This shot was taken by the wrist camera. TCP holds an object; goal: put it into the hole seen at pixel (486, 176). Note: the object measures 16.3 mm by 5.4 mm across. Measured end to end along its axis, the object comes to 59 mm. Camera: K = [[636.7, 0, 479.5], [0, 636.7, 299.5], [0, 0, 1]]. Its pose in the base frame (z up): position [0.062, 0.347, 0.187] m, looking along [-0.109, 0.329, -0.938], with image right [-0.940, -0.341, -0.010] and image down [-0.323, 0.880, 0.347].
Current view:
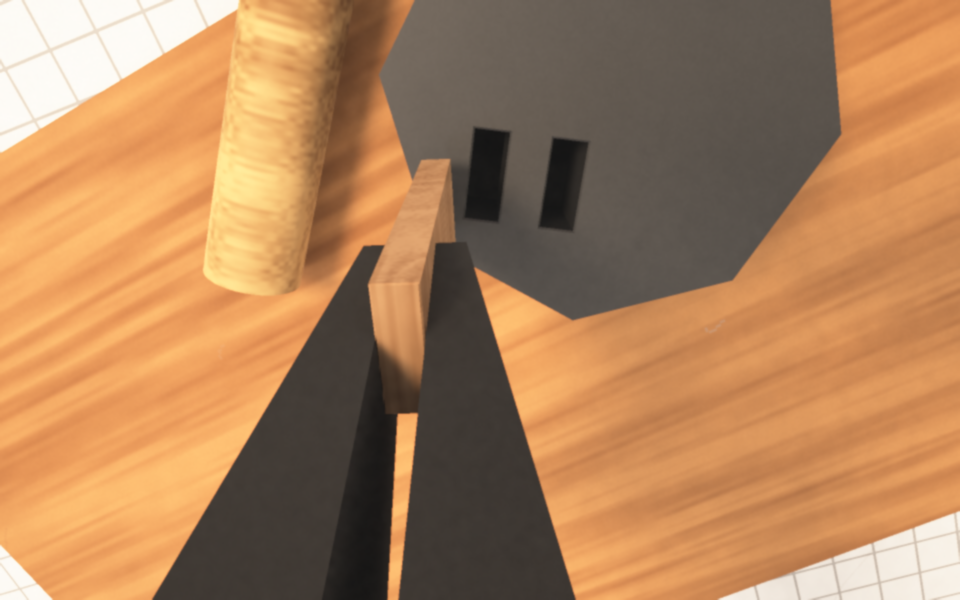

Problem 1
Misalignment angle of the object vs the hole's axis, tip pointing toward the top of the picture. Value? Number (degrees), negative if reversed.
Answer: 5

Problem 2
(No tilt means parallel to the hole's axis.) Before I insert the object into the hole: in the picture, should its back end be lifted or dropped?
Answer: Lifted

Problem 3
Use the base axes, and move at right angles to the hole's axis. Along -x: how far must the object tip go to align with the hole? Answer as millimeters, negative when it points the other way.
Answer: 7

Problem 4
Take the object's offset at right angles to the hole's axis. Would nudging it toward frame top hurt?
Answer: No

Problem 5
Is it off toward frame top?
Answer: No

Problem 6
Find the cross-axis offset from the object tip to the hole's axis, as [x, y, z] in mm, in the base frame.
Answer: [-7.3, -6.8, 0.0]

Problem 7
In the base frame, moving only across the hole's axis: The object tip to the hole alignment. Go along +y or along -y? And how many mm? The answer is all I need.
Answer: -y, 7 mm

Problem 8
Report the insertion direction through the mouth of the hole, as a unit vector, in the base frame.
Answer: [0.00, 0.00, -1.00]

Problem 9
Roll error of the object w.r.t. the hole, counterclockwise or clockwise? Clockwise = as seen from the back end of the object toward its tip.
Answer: Counterclockwise
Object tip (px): (439, 201)
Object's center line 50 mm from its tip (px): (410, 317)
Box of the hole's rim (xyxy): [464, 128, 510, 222]
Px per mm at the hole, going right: 5.0
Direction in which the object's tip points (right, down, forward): [0.01, -0.42, 0.91]

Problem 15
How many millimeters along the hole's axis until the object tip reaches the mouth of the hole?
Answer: Hard to tell when looking along the axis: about 0 to 14 mm. A side view would settle it.
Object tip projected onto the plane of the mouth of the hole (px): (441, 195)
